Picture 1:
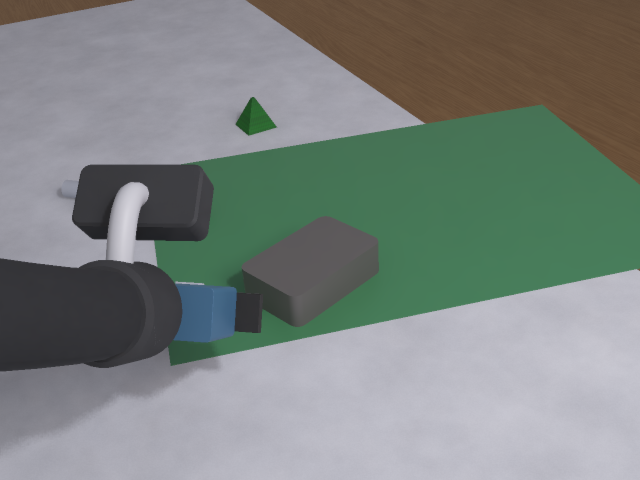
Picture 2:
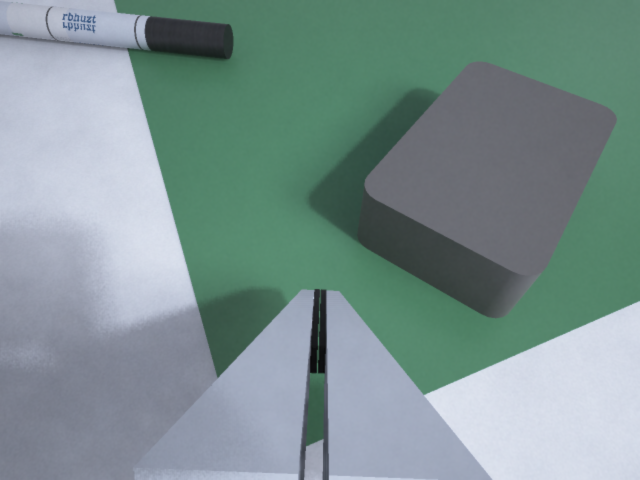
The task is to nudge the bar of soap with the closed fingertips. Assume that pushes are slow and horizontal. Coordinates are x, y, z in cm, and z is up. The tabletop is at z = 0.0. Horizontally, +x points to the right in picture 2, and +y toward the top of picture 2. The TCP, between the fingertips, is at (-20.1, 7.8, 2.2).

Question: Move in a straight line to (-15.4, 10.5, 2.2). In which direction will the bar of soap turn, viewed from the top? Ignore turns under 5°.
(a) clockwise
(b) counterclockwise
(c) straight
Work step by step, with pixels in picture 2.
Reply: The push goes from (320, 300) to (469, 223).
In picture 2, it goes mostly right.
The center of mass is at (486, 174). Projected to the push's height, it's at (494, 157).
The push's line passes below the center of mass.
Pushing right, below the center of mass, turns it counterclockwise.
Answer: b
